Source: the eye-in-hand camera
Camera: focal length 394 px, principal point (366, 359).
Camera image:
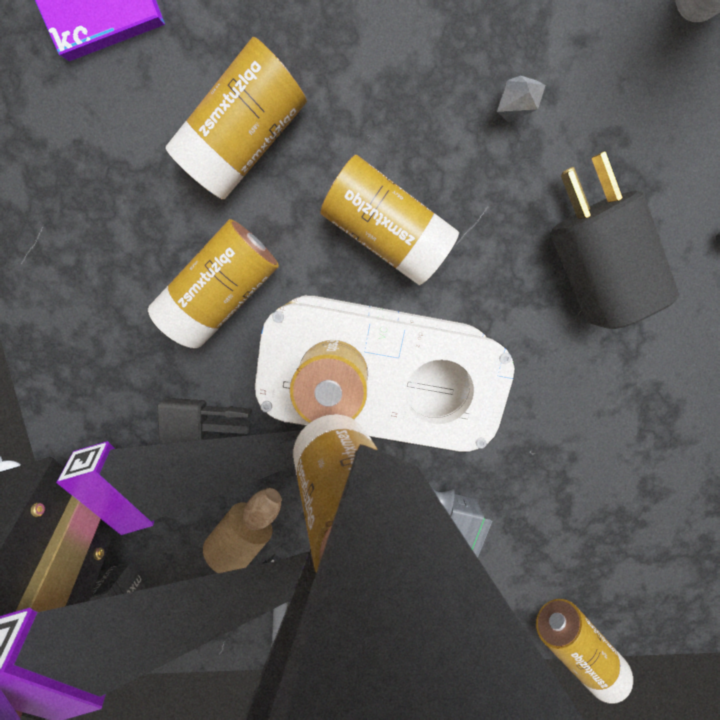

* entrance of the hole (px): (439, 392)
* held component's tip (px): (332, 450)
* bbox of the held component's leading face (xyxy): [293, 414, 368, 485]
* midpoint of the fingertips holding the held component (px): (361, 507)
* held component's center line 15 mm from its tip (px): (340, 471)
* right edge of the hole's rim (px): (474, 387)
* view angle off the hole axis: 22°
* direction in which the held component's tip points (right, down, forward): [-0.26, -0.22, 0.94]
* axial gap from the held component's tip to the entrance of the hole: 23.4 mm
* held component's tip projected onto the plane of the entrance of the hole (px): (336, 422)
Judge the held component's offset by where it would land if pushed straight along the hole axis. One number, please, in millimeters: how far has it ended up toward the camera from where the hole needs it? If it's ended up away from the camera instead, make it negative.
-6.1 mm
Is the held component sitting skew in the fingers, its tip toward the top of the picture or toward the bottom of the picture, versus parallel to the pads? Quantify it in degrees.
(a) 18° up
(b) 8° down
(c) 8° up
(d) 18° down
b
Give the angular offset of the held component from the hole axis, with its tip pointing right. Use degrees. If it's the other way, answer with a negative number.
-15
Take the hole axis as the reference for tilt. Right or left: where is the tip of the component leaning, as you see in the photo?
left
